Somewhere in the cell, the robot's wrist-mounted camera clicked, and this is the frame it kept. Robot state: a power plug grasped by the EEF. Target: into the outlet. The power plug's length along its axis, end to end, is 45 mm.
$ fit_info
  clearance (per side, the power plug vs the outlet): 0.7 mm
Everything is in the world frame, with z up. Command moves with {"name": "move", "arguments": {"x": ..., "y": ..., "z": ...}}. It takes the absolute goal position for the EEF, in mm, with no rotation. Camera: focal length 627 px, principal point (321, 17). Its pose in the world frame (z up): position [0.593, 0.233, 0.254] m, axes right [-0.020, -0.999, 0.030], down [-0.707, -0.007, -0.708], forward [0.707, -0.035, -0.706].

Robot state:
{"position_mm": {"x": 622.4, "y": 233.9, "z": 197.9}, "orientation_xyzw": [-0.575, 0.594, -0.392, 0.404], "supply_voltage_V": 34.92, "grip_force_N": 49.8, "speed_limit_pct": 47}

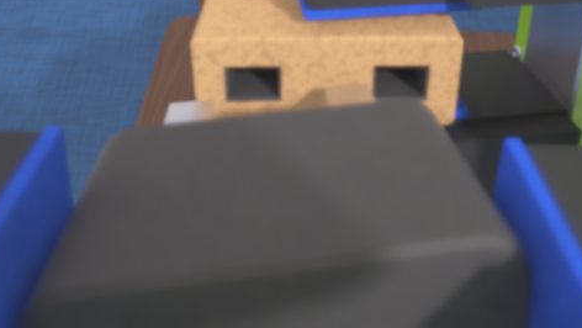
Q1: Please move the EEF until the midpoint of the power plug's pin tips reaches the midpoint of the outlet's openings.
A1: {"name": "move", "arguments": {"x": 626.0, "y": 225.7, "z": 198.2}}
